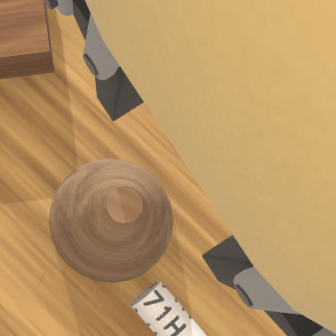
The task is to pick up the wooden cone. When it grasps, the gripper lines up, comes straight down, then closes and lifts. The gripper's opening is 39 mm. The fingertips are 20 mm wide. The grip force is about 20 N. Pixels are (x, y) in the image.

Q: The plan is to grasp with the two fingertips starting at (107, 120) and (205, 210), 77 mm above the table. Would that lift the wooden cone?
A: No
